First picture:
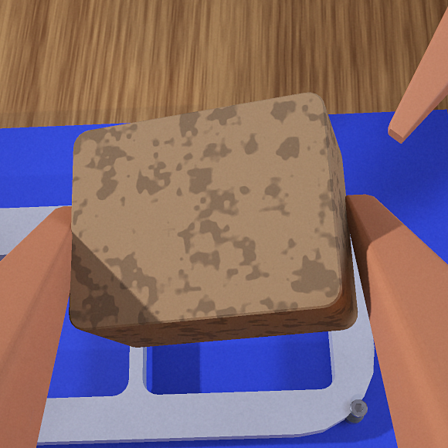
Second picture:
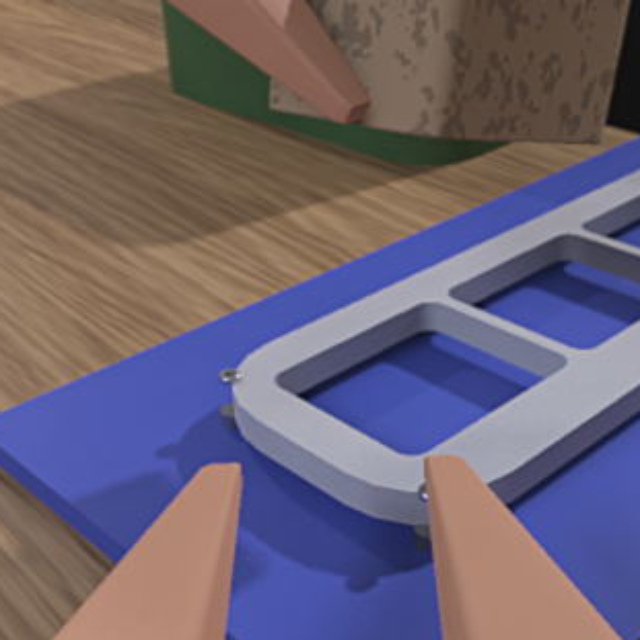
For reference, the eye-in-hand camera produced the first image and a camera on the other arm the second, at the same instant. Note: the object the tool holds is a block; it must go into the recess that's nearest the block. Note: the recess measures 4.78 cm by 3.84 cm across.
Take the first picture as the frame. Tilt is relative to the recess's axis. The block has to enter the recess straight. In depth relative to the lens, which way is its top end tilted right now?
Toward the lens

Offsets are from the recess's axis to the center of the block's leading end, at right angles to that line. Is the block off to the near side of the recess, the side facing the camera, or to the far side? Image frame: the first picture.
far

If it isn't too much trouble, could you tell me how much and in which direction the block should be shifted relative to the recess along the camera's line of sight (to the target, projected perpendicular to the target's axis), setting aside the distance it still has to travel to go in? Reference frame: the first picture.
1.2 mm toward the camera

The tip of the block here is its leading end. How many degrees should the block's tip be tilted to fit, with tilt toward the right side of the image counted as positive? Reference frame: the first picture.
-14.5°
